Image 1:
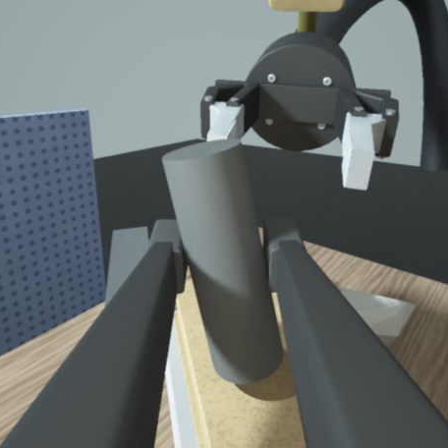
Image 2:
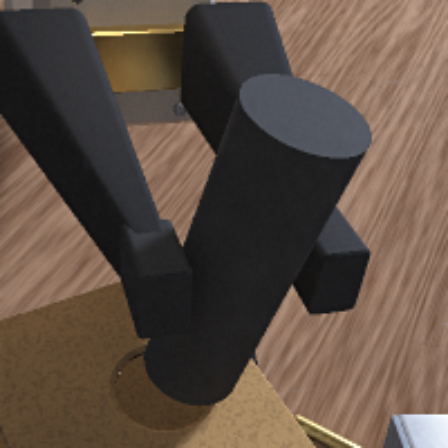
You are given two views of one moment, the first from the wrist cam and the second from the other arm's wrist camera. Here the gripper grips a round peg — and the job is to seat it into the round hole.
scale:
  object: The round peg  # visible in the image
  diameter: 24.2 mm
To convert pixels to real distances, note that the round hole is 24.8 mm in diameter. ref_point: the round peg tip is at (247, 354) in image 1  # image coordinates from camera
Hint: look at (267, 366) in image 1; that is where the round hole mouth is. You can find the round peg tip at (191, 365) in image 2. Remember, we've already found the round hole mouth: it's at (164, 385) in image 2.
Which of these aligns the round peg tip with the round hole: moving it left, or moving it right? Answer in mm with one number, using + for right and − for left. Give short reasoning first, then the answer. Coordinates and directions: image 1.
Tip at (247, 354), round hole at (267, 366)
Gap along the axis ≈ 5.7 mm
Pushed straight in, it lands at (247, 368)
Its miss has a component of 19.7 px left
Scale that way ≈ 2.95 px/mm
Offset = 19.7 / 2.95 = 6.7 mm
Final answer: +6.7
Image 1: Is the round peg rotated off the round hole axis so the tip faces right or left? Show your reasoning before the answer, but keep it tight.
Tip at (247, 354)
50 mm back along its center line: (216, 216)
If it were straight, that would be at (246, 214)
The difference has a component of 29.6 px left
At about 3.22 px/mm, that's 29.6 / 3.22 = 9.2 mm
Its tail end leans asin(9.2 / 50) = 11° that way, so its tip points right
Final answer: right
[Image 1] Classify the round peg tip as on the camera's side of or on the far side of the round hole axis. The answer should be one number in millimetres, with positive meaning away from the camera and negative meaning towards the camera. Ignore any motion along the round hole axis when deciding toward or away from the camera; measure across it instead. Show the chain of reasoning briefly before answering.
Image 1: tip at (247, 354), round hole at (267, 366)
Image 2: tip at (191, 365), round hole at (164, 385)
Let g be the gap along the axis, d the offset away from image 1's camera, and s the offset to the right in image 1
s ≈ -6.7 mm
In image 1 it looks 3.0 mm out along the axis: 0.74 g + 0.67 d + 0.02 s = 3.0
In image 2 it looks 5.8 mm out along the axis: 0.56 g - 0.8 d - 0.19 s = 5.8
Solving: g = 5.7 mm, d = -1.6 mm
Final answer: -1.6
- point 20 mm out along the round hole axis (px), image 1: (267, 314)
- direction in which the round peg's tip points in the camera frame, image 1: [0.21, 0.96, 0.19]
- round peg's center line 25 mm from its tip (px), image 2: (222, 297)
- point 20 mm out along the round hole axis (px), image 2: (169, 336)
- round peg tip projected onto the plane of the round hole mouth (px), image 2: (189, 378)
